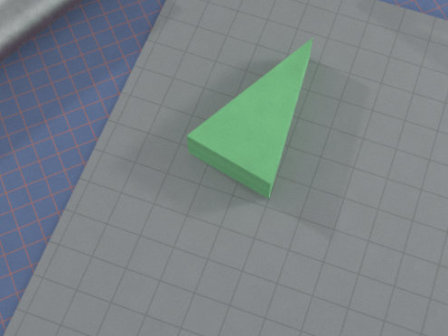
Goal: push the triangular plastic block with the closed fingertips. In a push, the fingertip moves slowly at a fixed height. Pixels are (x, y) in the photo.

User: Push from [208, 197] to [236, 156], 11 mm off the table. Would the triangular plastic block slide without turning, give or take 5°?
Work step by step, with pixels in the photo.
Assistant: In the photo, it goes mostly up.
The center of mass is at [257, 125].
The push's line passes through the center of mass.
Pushing up, through the center of mass, slides it with almost no turn.
Answer: Yes.
